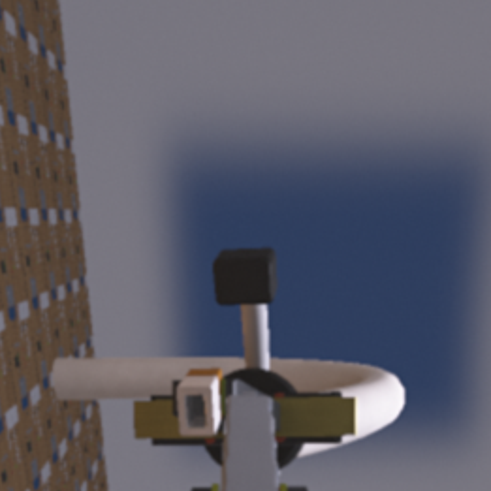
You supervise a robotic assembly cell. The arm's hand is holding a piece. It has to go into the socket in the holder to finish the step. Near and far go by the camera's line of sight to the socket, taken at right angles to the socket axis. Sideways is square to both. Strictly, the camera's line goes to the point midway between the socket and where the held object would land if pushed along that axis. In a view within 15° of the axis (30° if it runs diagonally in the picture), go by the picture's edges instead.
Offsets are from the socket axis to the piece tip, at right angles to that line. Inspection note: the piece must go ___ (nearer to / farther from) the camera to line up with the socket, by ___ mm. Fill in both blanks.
Farther from, 8.4 mm
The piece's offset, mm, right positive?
12.8 mm
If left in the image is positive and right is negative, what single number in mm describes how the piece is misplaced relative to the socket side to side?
-12.8 mm
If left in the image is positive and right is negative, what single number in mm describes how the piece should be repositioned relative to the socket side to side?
+12.8 mm
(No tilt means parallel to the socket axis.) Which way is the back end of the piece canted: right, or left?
It's canted right.
